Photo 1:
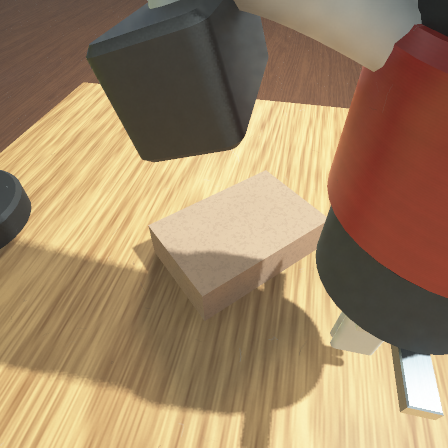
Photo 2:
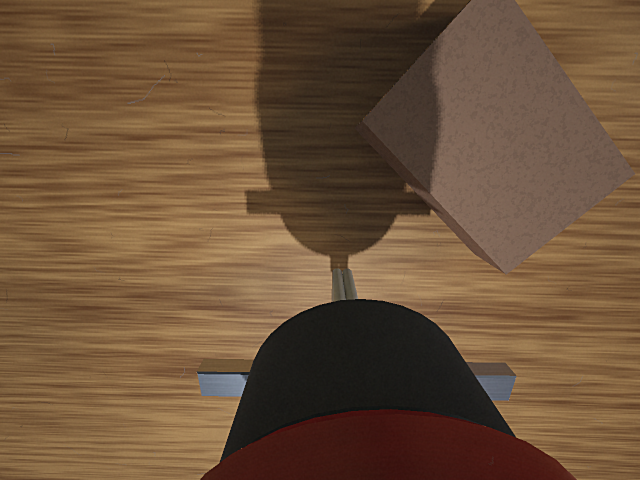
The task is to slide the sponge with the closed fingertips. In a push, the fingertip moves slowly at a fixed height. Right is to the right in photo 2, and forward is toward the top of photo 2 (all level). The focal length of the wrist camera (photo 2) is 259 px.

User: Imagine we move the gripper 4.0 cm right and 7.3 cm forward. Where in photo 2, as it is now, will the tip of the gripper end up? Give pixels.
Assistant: (435, 136)

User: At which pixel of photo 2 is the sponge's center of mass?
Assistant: (482, 149)

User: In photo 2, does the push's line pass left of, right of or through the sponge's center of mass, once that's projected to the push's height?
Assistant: Left of it

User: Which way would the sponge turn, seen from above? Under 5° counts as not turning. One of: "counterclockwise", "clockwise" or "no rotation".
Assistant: clockwise

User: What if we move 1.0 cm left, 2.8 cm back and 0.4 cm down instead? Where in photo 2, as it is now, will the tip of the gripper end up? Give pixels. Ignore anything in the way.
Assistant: (322, 326)

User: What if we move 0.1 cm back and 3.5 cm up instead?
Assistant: (347, 328)
